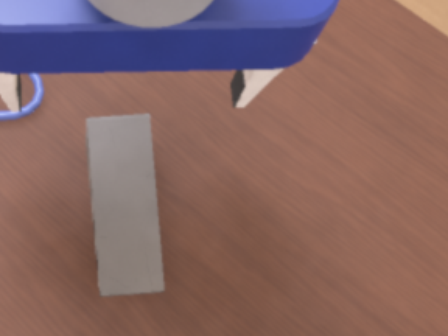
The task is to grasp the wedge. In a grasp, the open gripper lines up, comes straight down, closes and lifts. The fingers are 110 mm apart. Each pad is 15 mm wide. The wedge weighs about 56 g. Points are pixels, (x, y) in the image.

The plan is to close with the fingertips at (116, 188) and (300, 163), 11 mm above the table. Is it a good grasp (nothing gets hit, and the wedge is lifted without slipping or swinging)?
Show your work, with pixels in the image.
Way in: a finger hits the wedge at (115, 168).
Answer: No.
